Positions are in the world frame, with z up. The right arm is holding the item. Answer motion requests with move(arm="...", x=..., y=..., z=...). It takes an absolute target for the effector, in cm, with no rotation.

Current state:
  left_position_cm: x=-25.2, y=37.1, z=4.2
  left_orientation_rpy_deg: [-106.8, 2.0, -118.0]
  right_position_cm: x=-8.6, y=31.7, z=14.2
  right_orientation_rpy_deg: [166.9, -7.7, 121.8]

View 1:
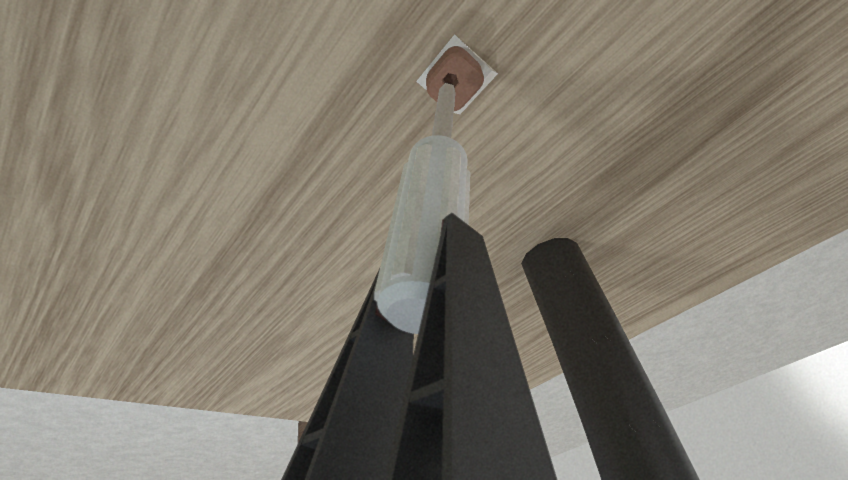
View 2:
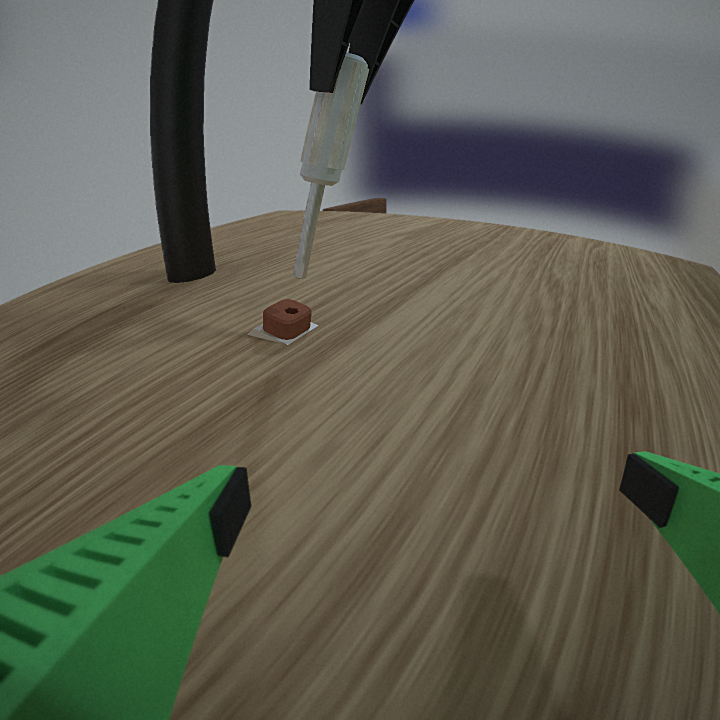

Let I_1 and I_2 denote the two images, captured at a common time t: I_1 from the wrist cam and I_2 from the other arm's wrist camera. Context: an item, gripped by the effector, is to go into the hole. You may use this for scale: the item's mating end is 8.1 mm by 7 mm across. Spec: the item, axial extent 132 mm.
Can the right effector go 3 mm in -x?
move(arm="right", x=-8.9, y=31.7, z=14.2)
